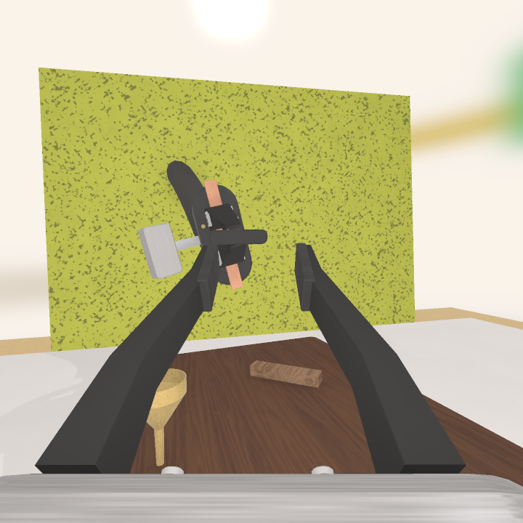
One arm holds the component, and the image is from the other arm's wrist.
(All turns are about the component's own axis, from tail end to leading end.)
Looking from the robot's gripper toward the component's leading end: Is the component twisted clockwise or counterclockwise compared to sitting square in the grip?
Counterclockwise

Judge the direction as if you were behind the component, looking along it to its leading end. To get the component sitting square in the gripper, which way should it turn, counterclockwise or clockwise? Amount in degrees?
Clockwise, 12.5°
